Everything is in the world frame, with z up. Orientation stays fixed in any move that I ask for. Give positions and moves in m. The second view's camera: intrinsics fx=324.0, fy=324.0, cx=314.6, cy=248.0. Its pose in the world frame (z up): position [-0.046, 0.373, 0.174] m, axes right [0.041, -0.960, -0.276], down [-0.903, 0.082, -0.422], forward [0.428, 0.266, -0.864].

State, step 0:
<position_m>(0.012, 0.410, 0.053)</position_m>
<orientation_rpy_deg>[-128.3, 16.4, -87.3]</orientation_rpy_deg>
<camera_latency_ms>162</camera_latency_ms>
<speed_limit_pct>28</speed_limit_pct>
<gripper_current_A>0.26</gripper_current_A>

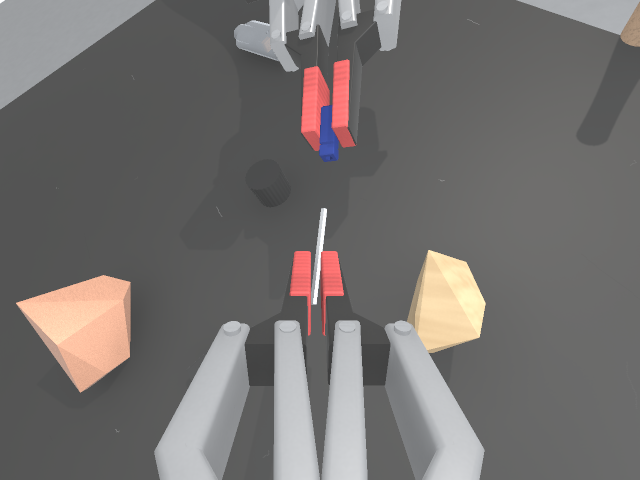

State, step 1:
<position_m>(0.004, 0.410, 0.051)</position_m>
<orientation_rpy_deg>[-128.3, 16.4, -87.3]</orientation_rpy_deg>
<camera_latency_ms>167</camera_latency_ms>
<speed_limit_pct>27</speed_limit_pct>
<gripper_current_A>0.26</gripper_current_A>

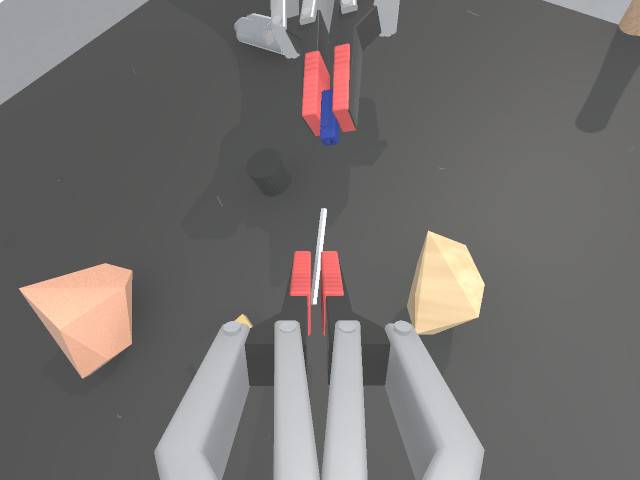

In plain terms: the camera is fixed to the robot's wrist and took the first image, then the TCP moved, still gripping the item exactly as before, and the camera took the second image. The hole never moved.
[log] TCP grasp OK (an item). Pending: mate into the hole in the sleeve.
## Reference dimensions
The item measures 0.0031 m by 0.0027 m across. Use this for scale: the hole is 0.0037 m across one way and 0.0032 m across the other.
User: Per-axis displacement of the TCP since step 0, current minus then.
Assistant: (-0.008, 0.000, -0.002)

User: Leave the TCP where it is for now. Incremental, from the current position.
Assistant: (0.000, 0.000, 0.000)
